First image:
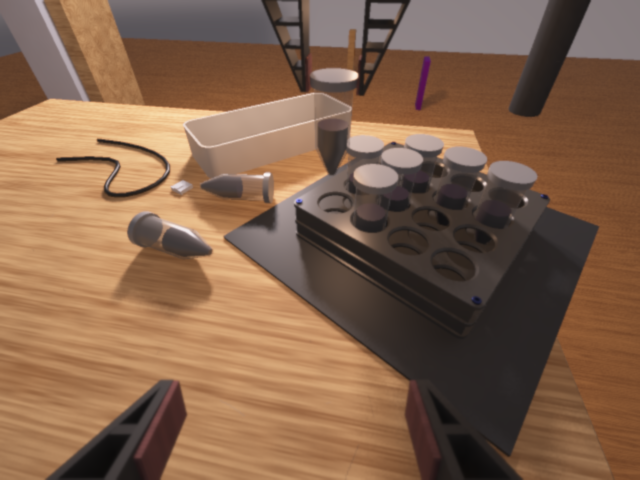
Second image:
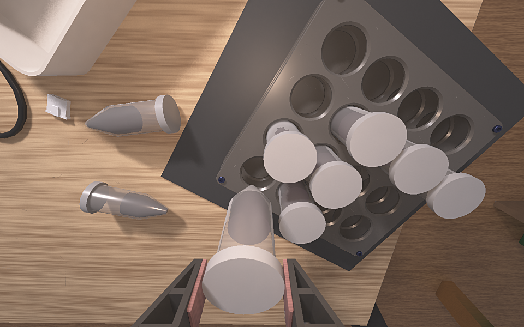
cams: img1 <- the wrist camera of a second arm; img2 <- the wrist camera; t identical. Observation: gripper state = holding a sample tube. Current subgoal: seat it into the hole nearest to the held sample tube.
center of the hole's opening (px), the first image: [335, 202]
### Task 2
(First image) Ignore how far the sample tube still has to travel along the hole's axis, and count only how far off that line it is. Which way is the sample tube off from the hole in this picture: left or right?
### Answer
left
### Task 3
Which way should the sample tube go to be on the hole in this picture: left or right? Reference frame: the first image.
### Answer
right
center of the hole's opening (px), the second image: [258, 174]
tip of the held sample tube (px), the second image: [252, 189]
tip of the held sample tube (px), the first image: [331, 174]
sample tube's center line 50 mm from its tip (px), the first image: [333, 116]
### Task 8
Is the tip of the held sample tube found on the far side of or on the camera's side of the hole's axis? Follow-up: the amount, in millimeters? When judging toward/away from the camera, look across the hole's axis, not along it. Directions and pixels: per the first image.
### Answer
far side, 1.9 mm
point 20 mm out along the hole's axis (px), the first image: [336, 183]
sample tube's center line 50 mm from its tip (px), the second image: [247, 236]
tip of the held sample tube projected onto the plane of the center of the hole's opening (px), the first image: [330, 200]
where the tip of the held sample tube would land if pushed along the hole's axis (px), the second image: [253, 172]
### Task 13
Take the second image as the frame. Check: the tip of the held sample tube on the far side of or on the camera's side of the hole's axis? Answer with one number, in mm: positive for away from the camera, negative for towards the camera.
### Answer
-1.1
